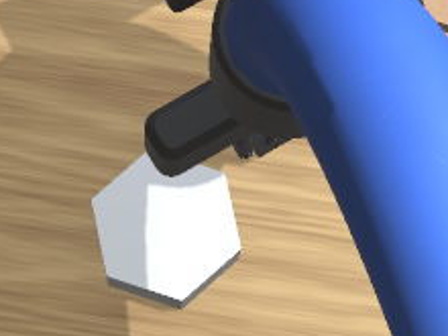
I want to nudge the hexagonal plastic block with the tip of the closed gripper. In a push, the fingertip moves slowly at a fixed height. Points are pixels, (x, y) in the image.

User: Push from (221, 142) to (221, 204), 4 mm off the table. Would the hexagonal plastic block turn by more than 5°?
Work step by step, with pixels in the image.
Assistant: In the image, it goes mostly down.
The center of mass is at (165, 229).
The push's line passes right of the center of mass.
Pushing down, right of the center of mass, turns it clockwise.
Answer: Yes
